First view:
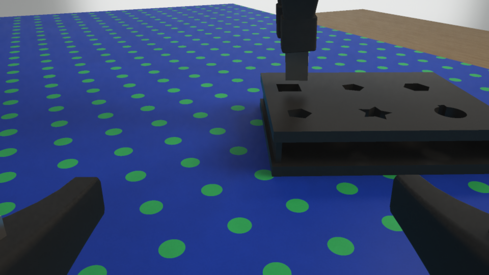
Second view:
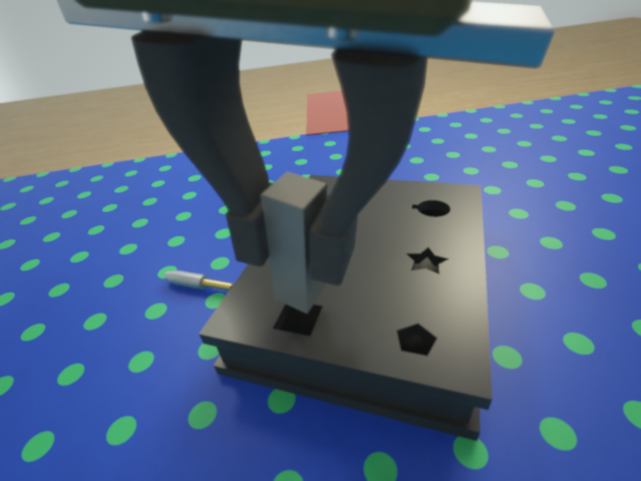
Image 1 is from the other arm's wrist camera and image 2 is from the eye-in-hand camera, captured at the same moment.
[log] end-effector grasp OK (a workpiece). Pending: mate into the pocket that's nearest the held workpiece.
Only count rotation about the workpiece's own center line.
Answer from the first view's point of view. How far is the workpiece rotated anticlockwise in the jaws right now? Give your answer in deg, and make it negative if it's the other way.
-11
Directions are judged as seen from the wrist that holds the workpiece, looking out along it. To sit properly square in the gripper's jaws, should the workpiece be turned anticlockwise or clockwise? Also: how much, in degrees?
11° anticlockwise
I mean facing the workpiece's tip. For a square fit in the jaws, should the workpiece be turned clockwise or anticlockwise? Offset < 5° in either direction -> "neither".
clockwise
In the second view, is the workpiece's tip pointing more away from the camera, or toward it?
away
